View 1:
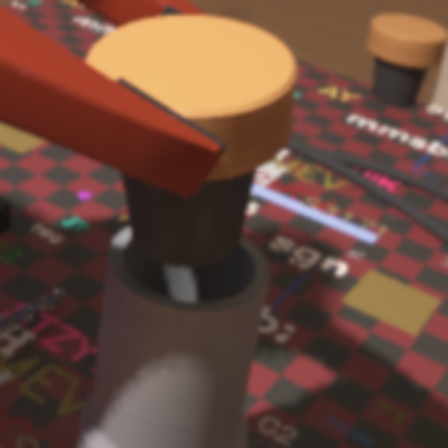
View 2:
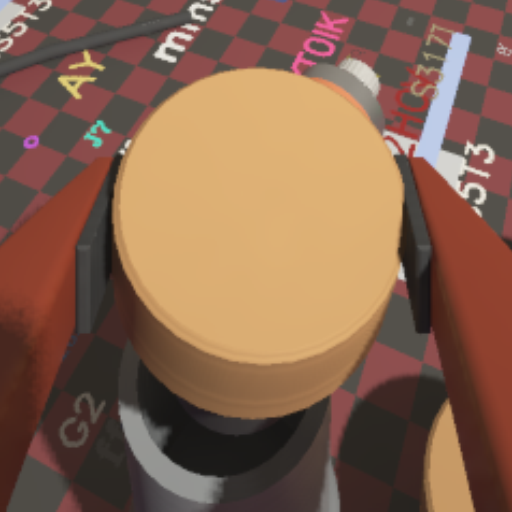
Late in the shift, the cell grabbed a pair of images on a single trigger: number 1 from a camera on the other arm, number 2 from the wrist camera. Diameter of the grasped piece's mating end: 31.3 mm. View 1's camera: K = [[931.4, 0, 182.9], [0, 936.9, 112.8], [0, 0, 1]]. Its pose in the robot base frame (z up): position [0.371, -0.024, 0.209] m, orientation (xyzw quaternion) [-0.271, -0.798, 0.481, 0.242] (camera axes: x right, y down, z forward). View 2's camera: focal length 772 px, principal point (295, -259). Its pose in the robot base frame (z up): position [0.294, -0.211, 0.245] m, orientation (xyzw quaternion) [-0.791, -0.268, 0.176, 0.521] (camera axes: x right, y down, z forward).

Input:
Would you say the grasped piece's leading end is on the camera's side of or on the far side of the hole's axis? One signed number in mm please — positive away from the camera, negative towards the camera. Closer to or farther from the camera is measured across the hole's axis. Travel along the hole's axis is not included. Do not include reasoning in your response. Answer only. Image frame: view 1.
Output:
-2
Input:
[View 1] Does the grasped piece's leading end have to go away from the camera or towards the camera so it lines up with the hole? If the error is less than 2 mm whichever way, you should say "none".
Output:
away
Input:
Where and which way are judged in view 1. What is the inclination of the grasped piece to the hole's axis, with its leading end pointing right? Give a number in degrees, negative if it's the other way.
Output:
5
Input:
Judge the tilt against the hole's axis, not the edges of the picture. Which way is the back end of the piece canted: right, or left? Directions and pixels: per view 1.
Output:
It's canted left.
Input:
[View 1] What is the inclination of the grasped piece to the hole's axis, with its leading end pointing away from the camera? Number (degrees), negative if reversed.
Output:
6
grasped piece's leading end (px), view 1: (186, 231)
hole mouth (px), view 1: (189, 260)
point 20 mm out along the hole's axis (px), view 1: (200, 188)
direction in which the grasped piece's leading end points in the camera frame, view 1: [-0.03, 0.86, 0.51]
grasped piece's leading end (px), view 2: (238, 343)
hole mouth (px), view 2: (226, 365)
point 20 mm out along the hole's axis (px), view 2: (222, 296)
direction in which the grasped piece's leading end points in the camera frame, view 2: [-0.12, 0.88, 0.46]
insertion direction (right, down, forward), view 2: [0.00, 0.92, 0.40]
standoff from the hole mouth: 9 mm
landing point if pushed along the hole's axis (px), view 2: (240, 374)
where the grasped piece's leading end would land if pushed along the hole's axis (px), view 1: (181, 265)
